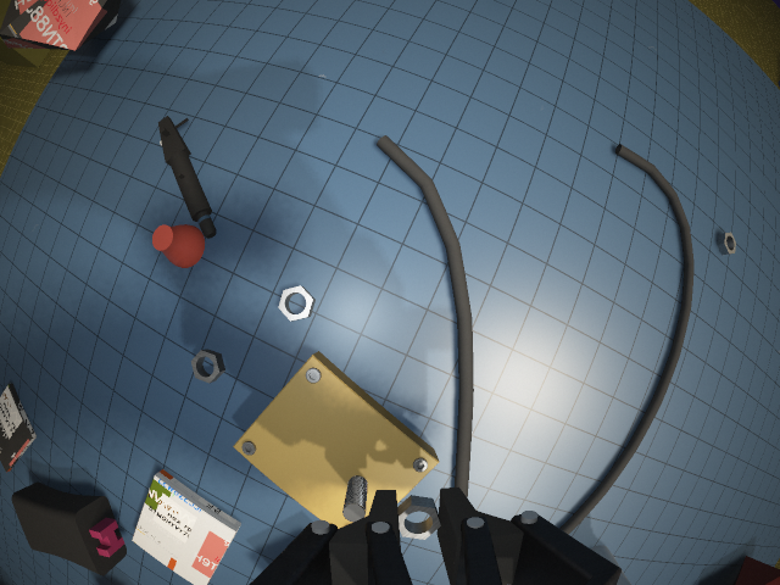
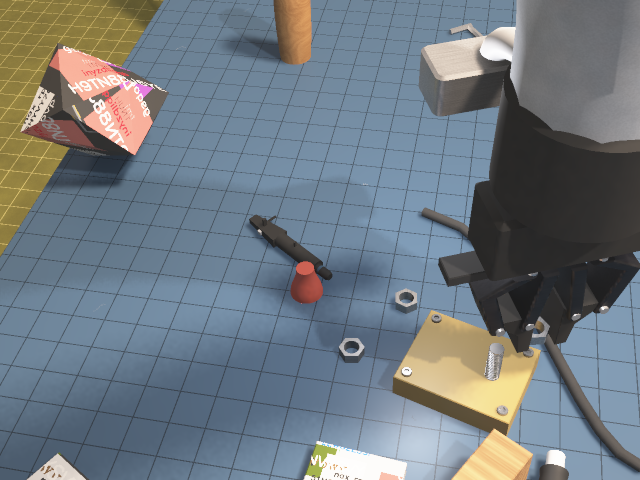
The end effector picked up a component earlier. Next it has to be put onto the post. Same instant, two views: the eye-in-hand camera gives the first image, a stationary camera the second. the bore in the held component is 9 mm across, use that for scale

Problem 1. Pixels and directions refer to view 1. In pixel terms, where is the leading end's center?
(417, 512)
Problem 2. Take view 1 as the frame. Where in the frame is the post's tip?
(354, 513)
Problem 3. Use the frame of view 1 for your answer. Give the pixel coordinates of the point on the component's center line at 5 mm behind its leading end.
(418, 519)
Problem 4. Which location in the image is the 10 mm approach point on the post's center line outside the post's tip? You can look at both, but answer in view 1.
(352, 528)
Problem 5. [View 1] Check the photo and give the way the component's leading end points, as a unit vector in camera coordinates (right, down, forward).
[0.04, 0.01, 1.00]
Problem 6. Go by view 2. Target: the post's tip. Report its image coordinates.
(496, 348)
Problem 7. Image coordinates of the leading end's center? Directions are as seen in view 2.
(534, 334)
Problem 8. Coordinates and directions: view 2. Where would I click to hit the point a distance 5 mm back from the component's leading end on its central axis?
(535, 329)
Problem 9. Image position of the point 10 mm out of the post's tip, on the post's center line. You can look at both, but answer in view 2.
(499, 336)
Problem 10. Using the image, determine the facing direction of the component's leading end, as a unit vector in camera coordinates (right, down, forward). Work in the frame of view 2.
[0.07, 0.67, 0.73]
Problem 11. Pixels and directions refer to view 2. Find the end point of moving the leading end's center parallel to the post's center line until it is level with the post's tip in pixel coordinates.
(533, 337)
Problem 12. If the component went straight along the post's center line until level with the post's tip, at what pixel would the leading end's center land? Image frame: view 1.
(416, 508)
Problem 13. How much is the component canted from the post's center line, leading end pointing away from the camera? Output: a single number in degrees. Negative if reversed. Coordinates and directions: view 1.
-1
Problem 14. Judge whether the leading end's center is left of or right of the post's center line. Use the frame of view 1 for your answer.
Right
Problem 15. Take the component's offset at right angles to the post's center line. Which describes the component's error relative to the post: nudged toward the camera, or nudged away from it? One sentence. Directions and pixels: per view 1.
It's nudged toward the camera.
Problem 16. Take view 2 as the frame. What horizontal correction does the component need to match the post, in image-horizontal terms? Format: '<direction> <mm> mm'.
left 17.0 mm
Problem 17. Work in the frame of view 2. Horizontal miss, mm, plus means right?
17.0 mm
